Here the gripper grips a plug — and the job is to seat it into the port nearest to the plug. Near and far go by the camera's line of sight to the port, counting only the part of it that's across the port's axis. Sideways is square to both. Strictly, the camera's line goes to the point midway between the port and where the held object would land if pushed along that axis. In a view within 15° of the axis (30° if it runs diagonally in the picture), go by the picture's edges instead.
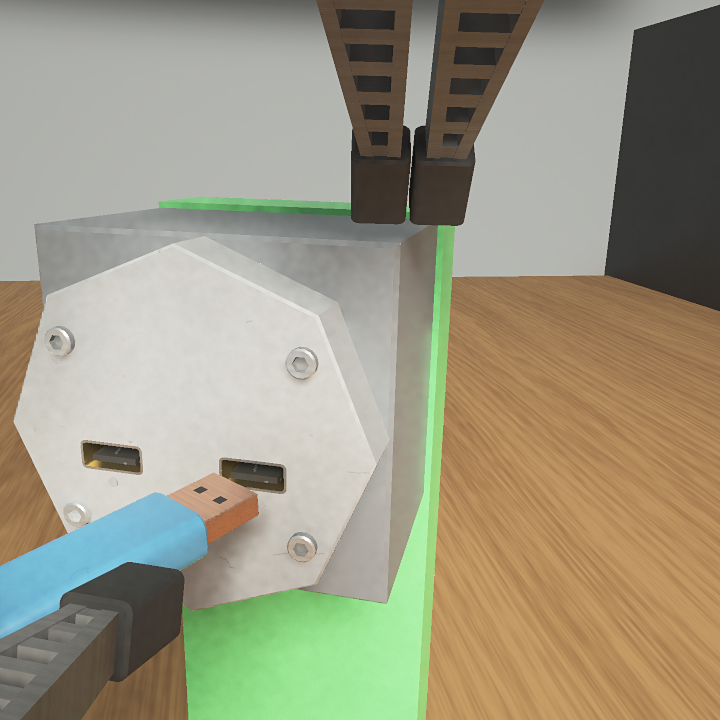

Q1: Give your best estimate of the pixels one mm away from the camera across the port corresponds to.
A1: 4.4

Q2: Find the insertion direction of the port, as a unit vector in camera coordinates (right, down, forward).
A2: [0.23, -0.27, 0.94]

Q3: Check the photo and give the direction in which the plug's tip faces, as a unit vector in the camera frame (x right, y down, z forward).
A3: [0.64, -0.28, 0.72]

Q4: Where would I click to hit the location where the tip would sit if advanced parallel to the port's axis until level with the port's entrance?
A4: (254, 472)

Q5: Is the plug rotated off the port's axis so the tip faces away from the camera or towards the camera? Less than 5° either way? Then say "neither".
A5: Towards

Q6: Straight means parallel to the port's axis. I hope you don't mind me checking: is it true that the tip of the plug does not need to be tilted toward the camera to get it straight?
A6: Yes

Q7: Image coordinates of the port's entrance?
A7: (252, 475)

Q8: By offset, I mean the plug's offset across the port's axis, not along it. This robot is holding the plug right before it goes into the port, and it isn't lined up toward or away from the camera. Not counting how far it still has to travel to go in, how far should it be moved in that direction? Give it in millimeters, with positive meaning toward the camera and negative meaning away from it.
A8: -0.9 mm

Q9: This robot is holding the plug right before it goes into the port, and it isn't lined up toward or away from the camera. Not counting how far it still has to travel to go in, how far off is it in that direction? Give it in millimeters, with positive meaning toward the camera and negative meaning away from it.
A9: +0.9 mm

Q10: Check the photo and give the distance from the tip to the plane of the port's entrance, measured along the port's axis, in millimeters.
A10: 8.9 mm

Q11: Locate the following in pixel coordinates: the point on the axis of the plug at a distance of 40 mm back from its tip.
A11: (14, 610)

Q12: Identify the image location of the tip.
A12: (236, 492)

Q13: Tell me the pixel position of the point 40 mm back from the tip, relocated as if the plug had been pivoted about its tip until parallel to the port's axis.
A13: (110, 633)
